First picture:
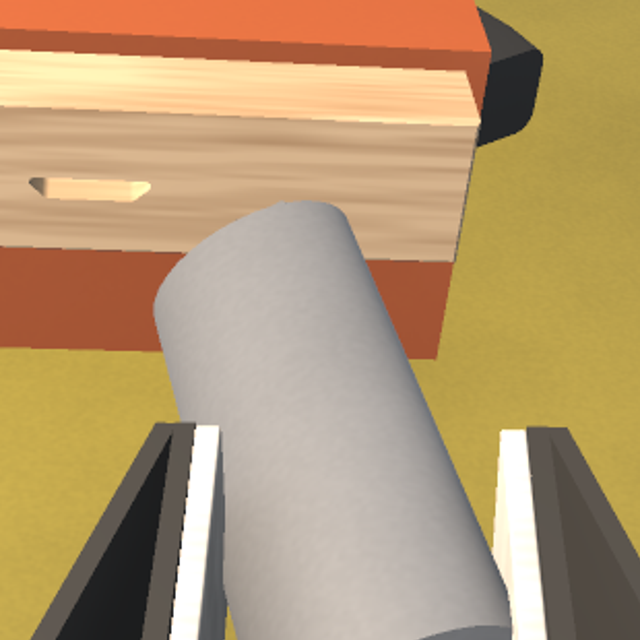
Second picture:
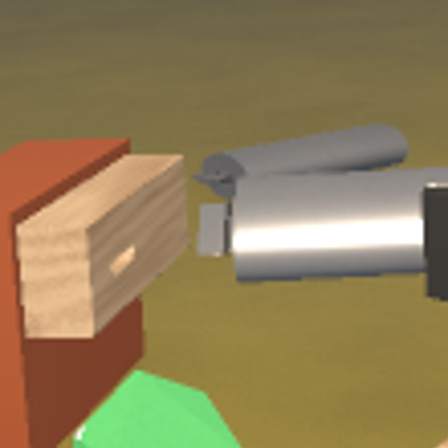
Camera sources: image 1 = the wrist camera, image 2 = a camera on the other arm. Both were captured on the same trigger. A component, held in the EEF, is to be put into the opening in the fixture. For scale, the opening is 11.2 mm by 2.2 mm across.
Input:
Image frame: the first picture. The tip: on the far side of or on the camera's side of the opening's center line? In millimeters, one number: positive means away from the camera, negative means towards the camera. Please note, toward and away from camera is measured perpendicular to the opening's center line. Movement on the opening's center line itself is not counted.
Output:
0.0

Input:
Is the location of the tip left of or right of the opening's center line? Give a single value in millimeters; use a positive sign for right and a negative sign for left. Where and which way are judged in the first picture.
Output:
13.3

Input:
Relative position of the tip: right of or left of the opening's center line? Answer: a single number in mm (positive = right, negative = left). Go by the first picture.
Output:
13.3

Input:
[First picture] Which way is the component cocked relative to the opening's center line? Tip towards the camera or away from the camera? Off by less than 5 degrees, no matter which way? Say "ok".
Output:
ok

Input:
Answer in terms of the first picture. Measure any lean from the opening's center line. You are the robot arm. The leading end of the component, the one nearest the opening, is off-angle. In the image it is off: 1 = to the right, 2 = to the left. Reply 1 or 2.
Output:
2

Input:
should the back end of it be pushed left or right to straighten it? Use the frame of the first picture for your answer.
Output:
left

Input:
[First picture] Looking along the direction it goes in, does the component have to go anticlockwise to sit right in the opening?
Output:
No

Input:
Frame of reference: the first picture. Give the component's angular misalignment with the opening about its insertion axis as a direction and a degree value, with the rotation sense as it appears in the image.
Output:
anticlockwise 35 deg

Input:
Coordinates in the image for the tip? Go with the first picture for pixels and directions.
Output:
(238,233)

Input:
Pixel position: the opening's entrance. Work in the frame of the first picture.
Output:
(89,189)

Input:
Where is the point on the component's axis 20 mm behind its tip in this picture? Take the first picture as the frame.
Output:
(284,369)

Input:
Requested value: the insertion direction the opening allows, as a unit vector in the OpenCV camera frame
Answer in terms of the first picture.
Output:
[-0.08, -0.58, 0.81]

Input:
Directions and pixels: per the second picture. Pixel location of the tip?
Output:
(199,231)

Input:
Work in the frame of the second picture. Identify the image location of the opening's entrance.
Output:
(122,261)

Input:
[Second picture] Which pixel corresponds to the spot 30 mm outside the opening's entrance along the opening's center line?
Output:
(325,260)

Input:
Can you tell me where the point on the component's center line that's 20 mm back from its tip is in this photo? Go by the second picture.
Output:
(330,225)

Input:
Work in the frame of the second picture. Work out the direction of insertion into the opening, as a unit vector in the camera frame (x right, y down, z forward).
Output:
[-0.99, 0.01, 0.13]

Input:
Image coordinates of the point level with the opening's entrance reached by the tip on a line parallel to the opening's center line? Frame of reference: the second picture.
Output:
(148,232)

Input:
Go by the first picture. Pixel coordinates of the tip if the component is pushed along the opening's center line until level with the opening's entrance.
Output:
(233,185)
